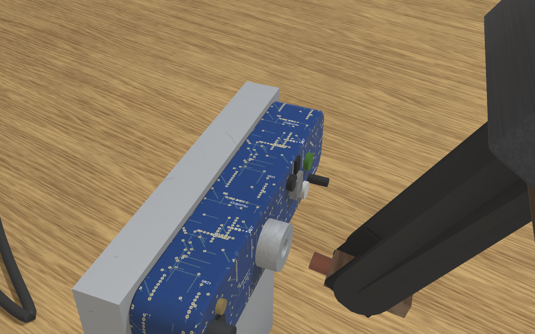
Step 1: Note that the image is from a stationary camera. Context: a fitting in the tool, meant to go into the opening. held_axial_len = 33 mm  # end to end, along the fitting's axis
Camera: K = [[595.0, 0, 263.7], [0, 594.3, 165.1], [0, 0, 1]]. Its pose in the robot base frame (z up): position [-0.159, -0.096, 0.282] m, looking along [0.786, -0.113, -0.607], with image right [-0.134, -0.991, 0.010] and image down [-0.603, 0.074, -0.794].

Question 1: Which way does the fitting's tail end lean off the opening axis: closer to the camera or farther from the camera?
farther

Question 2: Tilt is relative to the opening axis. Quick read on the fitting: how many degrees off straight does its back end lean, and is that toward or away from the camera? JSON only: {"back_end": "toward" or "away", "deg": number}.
{"back_end": "away", "deg": 12}

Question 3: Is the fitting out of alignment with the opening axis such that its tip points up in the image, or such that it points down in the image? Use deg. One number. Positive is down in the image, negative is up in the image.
-6

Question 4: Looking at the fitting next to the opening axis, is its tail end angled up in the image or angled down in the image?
down

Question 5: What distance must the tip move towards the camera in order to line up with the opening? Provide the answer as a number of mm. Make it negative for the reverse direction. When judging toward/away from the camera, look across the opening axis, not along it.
-1.7

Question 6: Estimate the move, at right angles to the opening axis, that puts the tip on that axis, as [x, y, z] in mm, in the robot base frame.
[1.9, -1.1, -0.3]

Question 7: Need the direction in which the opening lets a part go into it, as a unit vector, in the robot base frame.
[0.49, 0.87, 0.00]

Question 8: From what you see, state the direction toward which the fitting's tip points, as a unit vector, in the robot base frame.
[0.41, 0.88, 0.22]

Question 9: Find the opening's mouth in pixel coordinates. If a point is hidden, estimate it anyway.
(284, 248)

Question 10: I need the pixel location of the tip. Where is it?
(311, 260)

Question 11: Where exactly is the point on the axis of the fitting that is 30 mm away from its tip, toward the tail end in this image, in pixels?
(399, 294)

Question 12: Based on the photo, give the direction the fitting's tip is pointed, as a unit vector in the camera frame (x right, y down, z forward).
[-0.93, -0.36, 0.09]

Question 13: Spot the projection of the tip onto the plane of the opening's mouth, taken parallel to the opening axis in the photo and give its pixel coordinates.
(282, 251)
